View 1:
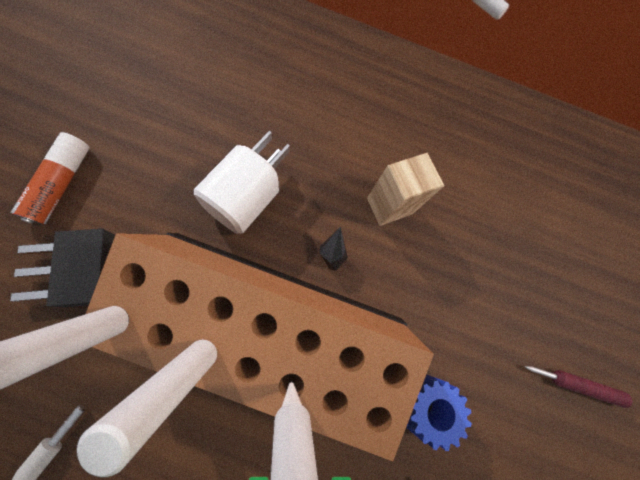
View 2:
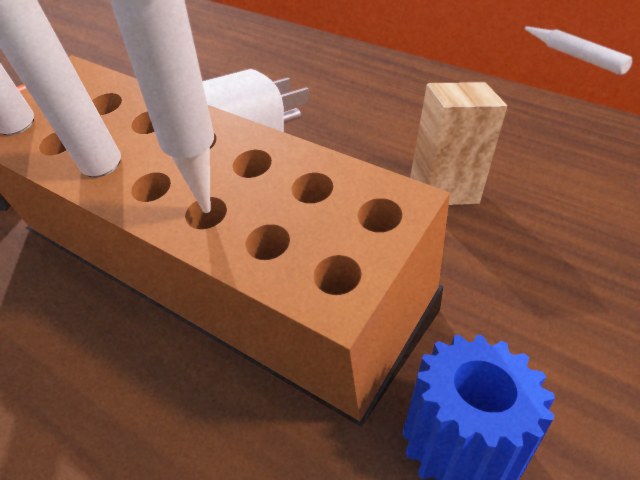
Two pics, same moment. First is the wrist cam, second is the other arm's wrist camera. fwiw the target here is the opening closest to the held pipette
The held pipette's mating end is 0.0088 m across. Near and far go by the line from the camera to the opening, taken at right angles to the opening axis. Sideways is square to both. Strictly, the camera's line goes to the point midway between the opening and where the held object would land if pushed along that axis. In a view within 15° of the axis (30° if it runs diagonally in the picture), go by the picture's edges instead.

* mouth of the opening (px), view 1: (291, 386)
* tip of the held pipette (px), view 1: (291, 384)
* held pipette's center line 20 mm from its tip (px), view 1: (292, 414)
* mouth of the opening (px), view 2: (206, 212)
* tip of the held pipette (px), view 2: (206, 210)
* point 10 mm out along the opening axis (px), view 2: (193, 183)
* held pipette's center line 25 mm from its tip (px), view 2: (184, 131)
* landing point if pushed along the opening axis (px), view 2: (206, 210)
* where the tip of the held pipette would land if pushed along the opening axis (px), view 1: (291, 384)
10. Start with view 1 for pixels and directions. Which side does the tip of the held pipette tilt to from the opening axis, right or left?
left
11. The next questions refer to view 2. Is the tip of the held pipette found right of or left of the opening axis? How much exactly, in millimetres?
0 mm
